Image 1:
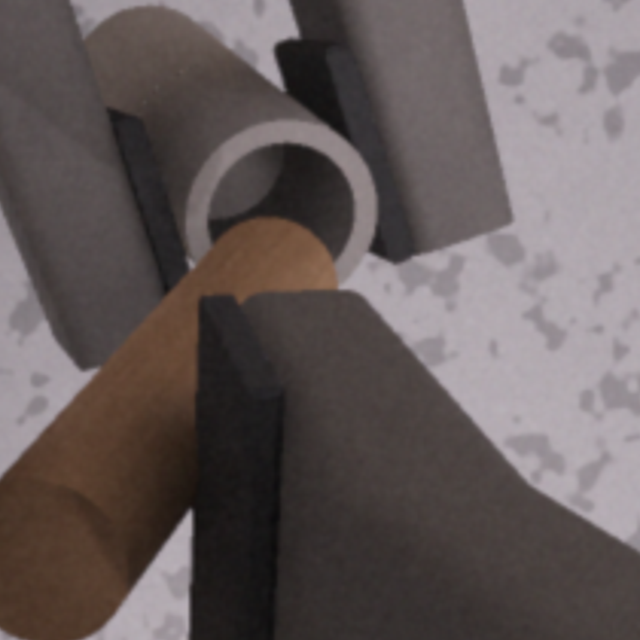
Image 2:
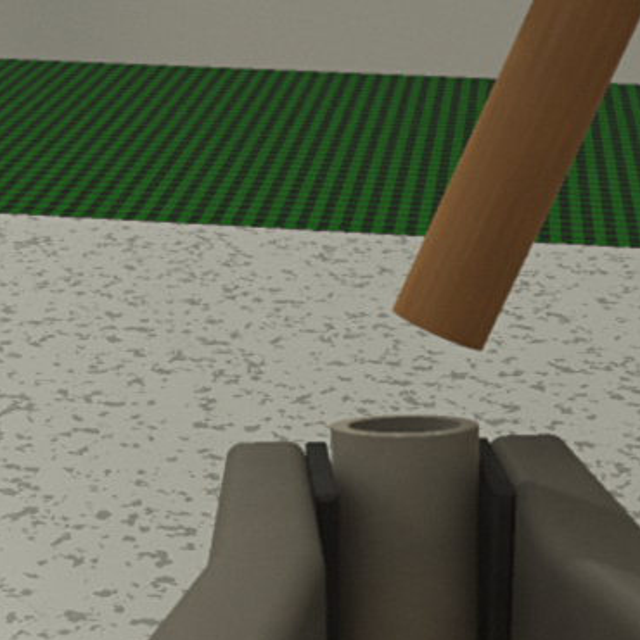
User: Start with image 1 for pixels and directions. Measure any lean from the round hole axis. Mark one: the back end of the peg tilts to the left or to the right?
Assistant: left
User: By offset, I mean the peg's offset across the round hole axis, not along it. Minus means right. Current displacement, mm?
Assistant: 3 mm
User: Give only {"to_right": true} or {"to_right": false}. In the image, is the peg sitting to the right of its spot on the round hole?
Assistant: {"to_right": false}
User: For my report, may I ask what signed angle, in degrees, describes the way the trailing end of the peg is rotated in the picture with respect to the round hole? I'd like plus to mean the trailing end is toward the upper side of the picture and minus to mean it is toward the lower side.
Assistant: -2.7°
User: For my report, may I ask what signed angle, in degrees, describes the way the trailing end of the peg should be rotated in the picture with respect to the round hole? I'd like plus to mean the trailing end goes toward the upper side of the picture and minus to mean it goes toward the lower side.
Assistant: +2.7°
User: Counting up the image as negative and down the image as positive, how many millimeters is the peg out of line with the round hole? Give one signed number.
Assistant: +3 mm
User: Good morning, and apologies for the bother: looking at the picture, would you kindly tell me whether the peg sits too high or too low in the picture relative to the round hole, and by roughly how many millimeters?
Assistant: Too low, by 3 mm
